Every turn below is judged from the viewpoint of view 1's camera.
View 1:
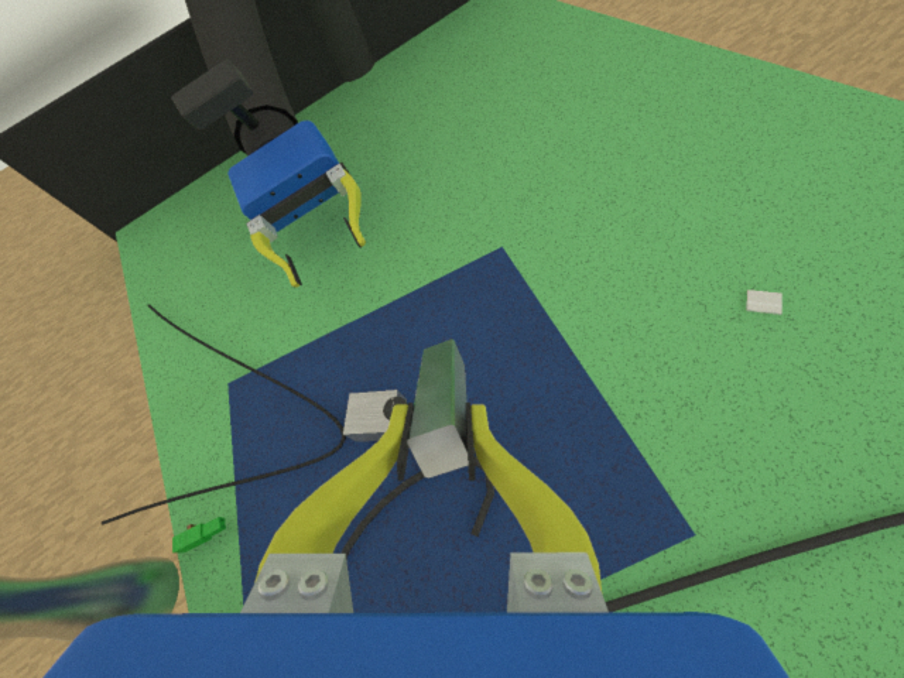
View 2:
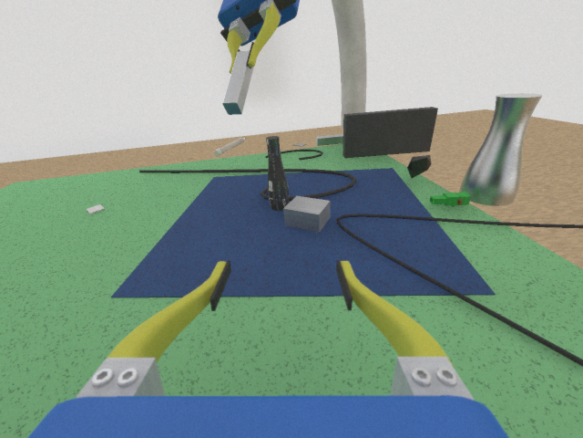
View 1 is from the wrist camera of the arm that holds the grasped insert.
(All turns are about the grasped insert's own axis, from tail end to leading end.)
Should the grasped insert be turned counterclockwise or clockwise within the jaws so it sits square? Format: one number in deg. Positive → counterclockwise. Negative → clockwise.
-21
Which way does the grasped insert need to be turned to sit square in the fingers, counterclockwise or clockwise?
clockwise
